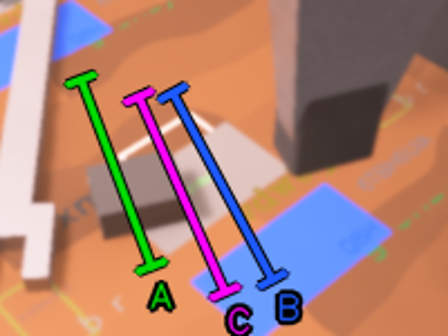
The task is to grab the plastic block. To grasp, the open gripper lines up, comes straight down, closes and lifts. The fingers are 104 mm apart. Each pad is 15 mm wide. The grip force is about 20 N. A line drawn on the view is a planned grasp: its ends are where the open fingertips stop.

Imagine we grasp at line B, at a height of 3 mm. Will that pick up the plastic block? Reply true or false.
false
